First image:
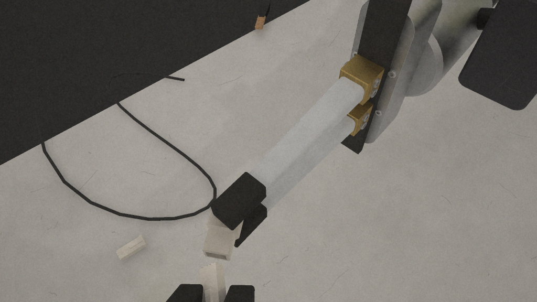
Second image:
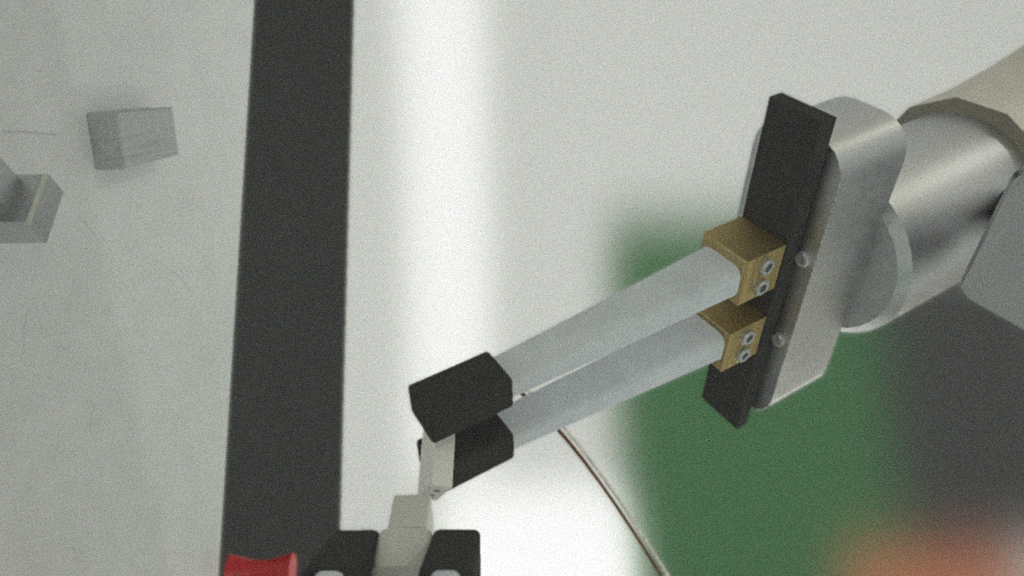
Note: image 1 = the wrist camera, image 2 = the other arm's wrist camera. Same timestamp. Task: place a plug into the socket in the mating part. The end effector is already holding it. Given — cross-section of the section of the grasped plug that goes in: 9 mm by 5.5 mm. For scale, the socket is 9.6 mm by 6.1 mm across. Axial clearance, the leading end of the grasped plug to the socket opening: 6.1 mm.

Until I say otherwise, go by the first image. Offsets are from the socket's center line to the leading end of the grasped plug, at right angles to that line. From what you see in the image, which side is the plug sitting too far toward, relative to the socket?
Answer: The left
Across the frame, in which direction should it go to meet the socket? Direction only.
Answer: right
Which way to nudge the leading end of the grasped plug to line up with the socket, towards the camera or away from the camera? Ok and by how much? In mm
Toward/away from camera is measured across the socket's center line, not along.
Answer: 4 mm away
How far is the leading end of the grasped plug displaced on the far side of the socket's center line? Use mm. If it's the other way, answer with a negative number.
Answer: -4
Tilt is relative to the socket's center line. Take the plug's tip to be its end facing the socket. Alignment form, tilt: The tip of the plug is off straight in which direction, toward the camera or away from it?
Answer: The tip is off straight by 5° away from the camera.
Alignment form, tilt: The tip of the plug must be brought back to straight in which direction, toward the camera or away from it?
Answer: The tip must be brought back 5° toward the camera.
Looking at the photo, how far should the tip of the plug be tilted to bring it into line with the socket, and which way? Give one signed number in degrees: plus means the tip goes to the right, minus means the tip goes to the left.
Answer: 20°
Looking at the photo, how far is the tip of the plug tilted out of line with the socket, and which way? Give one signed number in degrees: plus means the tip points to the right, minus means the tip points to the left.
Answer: -20°
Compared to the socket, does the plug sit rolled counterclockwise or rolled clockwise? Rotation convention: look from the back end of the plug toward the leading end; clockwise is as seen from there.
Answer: counterclockwise
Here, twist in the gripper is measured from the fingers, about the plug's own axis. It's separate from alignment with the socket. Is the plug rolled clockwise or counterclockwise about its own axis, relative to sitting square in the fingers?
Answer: counterclockwise
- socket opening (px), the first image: (216, 255)
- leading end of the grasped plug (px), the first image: (211, 266)
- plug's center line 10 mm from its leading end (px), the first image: (213, 288)
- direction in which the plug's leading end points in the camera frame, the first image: [-0.17, -0.81, 0.56]
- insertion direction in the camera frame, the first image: [0.19, -0.82, 0.55]
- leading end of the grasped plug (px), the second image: (434, 493)
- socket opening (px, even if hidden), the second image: (414, 512)
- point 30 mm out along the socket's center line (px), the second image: (427, 430)
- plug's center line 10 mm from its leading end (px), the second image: (437, 456)
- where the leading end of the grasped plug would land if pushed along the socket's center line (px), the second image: (431, 511)
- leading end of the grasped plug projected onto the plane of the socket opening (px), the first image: (215, 252)
